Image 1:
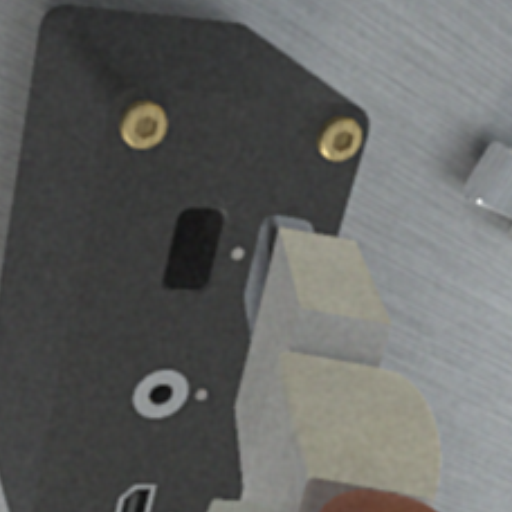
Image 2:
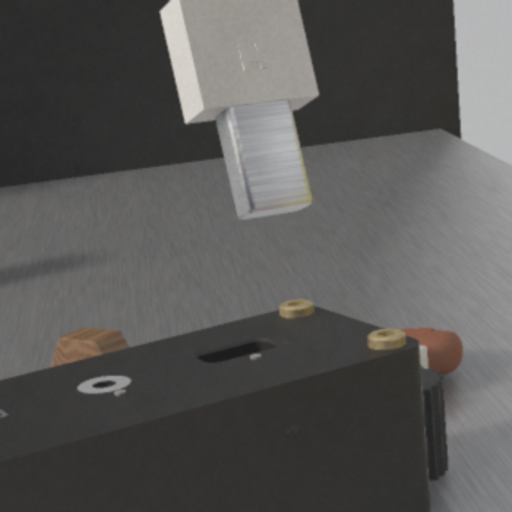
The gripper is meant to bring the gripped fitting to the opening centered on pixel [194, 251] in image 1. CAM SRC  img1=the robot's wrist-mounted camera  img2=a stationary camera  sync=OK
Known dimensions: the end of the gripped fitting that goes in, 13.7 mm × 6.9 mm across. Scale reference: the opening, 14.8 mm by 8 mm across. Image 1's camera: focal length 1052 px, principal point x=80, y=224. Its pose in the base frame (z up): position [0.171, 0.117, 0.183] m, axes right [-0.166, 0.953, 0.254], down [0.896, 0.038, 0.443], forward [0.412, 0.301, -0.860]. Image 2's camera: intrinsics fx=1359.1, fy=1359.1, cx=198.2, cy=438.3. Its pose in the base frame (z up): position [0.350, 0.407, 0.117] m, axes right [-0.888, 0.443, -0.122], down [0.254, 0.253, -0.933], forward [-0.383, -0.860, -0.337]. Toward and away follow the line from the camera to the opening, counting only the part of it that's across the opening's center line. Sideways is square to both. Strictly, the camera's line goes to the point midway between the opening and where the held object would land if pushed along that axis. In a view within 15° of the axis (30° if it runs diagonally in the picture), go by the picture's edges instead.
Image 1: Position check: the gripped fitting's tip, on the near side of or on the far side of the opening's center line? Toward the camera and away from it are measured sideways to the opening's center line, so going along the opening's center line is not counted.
near side

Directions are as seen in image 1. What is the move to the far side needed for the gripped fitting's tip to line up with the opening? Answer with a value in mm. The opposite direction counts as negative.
7.3

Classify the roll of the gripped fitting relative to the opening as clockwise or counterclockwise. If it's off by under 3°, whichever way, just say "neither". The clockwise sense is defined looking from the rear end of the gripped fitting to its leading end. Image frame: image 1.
neither

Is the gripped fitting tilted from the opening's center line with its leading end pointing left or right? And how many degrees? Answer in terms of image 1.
12° right

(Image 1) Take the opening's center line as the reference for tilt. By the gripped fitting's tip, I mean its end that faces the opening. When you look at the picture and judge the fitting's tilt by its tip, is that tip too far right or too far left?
The tip is too far right.

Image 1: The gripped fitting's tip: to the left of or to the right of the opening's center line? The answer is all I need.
right

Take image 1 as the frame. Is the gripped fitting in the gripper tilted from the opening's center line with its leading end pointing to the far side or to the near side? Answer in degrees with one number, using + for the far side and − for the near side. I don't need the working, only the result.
17

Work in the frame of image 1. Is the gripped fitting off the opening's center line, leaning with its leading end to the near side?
no
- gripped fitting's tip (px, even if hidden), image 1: x=277, y=262
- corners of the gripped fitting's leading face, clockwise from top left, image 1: x=264, y=213, x=313, y=222, x=290, y=309, x=243, y=301
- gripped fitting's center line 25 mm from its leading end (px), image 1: x=298, y=349
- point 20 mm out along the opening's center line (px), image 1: x=243, y=316
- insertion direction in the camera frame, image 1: [-0.25, -0.44, 0.86]
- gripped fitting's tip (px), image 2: x=275, y=211
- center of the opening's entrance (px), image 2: x=237, y=349
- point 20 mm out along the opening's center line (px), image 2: x=224, y=245
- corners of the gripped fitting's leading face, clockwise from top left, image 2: x=237, y=220, x=252, y=212, x=314, y=202, x=298, y=210
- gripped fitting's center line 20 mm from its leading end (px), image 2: x=251, y=106
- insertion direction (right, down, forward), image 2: [0.12, 0.93, 0.34]
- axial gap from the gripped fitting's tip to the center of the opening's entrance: 24.3 mm
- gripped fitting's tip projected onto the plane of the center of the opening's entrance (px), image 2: x=288, y=337
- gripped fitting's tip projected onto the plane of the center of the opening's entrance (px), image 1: x=212, y=188

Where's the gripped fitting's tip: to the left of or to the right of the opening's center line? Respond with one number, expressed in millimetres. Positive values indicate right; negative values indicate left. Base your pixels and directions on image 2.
10.0

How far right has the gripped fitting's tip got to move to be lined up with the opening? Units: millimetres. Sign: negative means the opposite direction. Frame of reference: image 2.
-10.0
